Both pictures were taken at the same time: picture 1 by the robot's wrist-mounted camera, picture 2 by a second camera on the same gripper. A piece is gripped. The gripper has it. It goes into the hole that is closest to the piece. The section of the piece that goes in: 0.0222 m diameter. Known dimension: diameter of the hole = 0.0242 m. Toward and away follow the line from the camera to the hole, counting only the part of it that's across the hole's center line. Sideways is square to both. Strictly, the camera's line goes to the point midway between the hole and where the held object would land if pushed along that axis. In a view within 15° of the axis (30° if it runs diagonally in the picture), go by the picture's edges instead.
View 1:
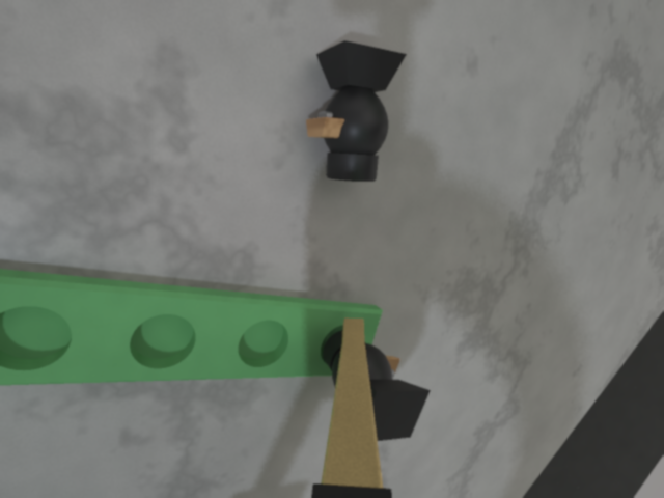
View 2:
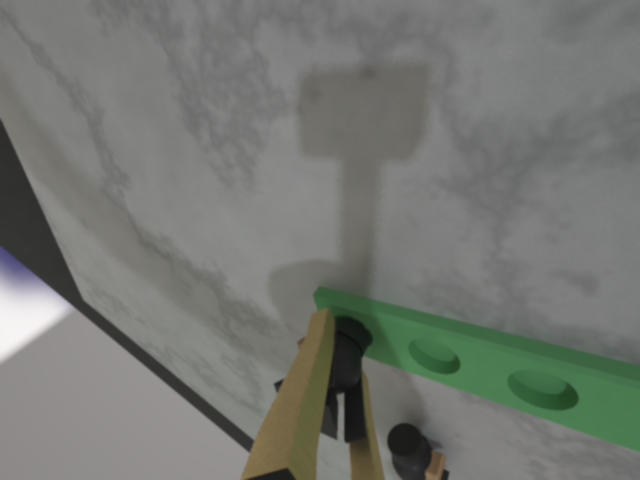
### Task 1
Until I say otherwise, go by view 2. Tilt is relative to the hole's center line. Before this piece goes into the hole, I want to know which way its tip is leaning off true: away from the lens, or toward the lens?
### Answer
Away from the lens
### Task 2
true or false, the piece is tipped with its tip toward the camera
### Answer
false
